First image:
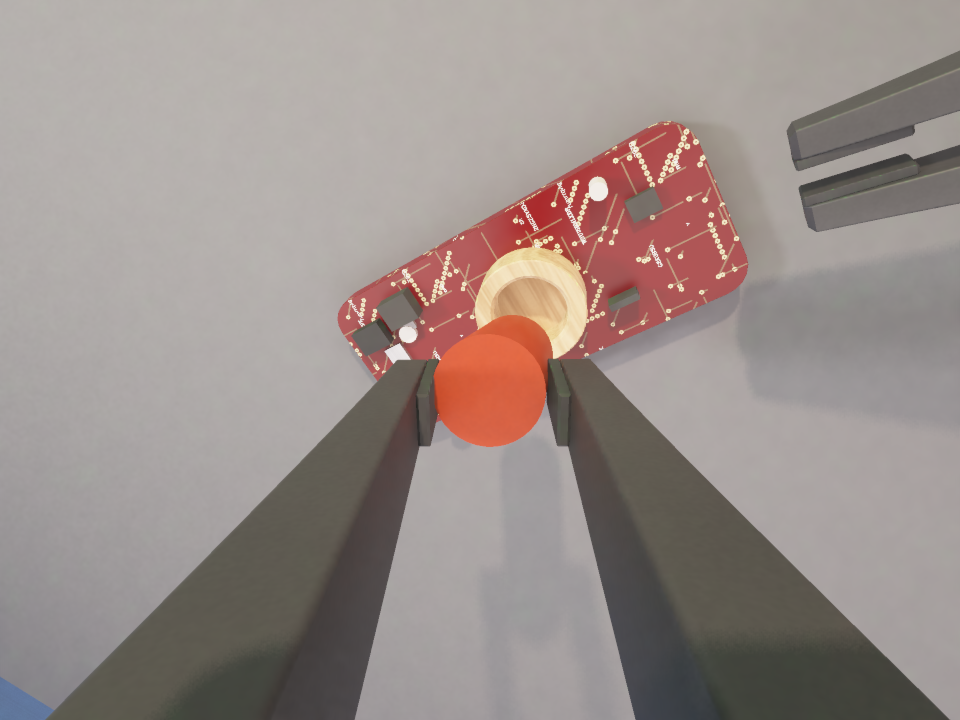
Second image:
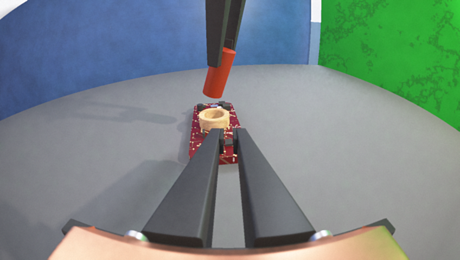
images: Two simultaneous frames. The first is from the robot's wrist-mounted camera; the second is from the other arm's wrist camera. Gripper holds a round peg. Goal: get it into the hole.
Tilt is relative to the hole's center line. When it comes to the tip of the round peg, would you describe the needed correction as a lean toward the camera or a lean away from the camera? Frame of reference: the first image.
Toward
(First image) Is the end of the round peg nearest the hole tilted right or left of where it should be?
right
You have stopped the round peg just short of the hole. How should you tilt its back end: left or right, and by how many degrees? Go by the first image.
Right, 3°
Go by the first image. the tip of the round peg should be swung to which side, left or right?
left
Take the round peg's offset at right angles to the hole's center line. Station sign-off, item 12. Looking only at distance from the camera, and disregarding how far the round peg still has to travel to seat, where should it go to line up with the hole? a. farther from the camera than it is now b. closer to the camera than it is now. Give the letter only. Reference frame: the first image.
b
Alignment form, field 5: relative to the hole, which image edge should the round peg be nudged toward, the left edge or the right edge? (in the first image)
Right edge
